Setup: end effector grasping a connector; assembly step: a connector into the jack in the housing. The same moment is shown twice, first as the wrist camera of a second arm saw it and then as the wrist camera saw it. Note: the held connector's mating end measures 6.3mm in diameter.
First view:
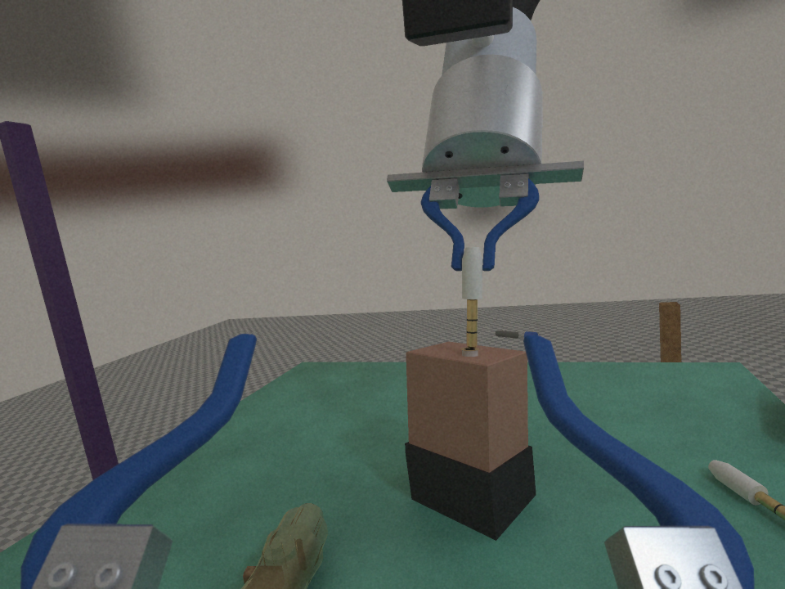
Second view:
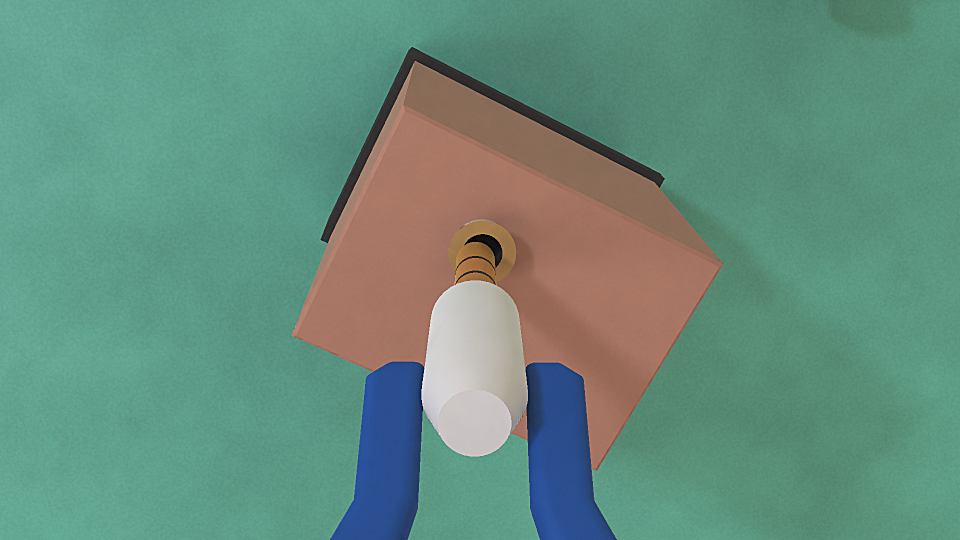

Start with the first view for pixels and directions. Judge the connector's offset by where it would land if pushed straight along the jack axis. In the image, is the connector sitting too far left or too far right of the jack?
Right
